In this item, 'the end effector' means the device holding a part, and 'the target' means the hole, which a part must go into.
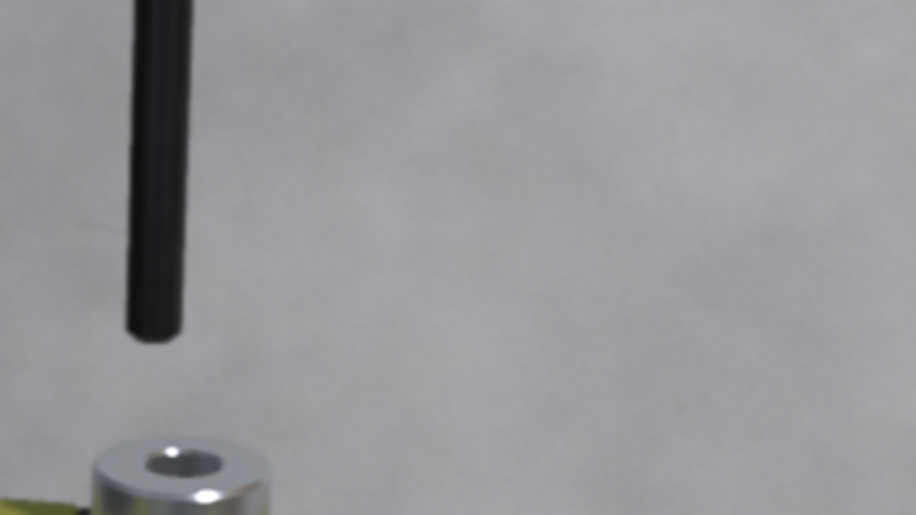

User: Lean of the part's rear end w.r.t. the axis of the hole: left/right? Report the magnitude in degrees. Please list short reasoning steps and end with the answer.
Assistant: Tip at (153, 339)
20 mm back along its center line: (161, 73)
If it were straight, that would be at (161, 73)
The difference has a component of 0.0 px left
At about 13.83 px/mm, that's 0.0 / 13.83 = 0.0 mm
Its rear end leans asin(0.0 / 20) = 0° that way
Answer: 0°
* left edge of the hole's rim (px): (144, 461)
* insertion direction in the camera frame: [-0.05, 0.97, 0.24]
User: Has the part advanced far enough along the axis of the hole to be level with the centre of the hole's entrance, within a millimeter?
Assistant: no
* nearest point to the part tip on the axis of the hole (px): (187, 345)
